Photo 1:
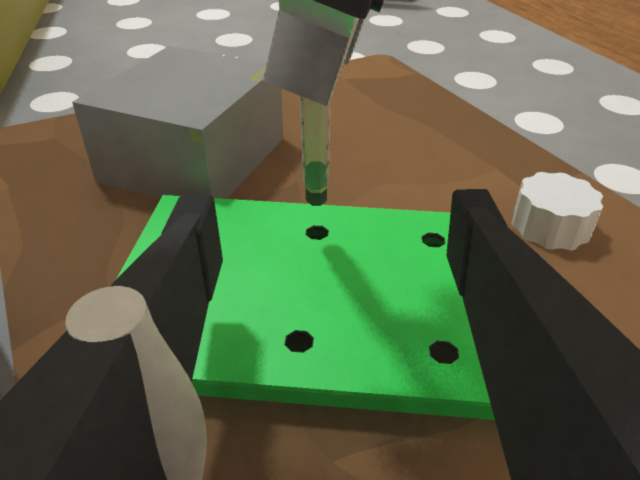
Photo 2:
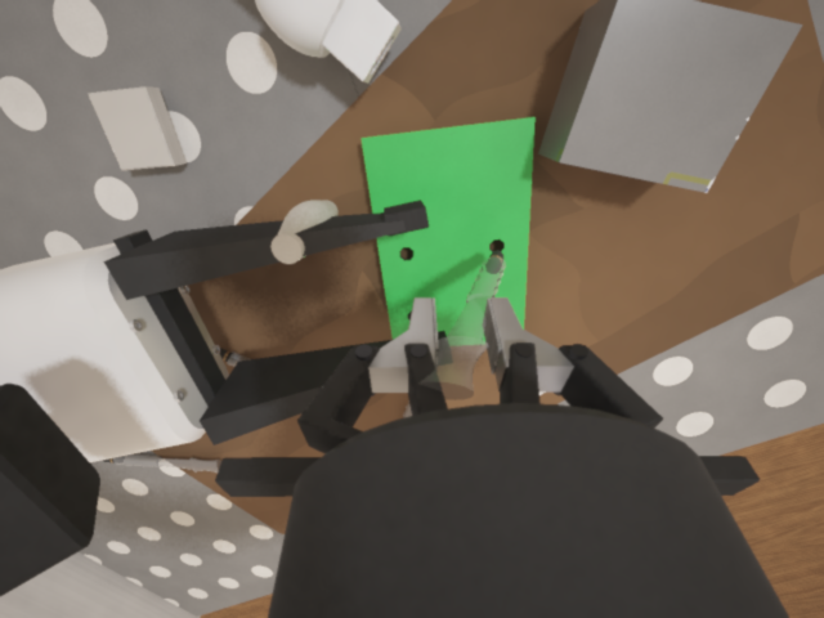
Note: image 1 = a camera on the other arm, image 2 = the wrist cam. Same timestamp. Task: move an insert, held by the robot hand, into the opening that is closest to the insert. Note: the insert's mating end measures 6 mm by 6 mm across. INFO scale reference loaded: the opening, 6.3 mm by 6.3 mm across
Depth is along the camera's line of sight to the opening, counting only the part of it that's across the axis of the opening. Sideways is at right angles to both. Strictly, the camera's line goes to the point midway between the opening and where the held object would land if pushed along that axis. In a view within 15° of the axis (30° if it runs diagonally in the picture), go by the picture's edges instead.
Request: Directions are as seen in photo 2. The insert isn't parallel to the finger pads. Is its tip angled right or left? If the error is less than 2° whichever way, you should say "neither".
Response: Right
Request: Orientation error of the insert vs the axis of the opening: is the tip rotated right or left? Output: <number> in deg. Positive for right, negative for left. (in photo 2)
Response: +16
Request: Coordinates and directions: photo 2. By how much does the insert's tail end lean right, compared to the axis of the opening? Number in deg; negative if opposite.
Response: -16
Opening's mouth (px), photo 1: (317, 232)
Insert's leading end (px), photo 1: (316, 198)
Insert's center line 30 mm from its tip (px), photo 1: (315, 120)
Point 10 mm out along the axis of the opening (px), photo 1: (317, 205)
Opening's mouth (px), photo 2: (496, 246)
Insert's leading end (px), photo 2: (497, 256)
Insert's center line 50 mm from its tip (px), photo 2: (474, 312)
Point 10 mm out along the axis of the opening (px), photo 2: (500, 253)
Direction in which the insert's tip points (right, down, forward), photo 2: [0.34, -0.51, 0.79]
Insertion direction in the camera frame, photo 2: [0.06, -0.49, 0.87]
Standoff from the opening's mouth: 14 mm
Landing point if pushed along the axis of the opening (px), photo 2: (492, 246)
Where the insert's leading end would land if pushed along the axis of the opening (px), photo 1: (316, 236)
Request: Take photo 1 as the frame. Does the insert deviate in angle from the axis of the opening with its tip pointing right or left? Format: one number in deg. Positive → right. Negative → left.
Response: 0
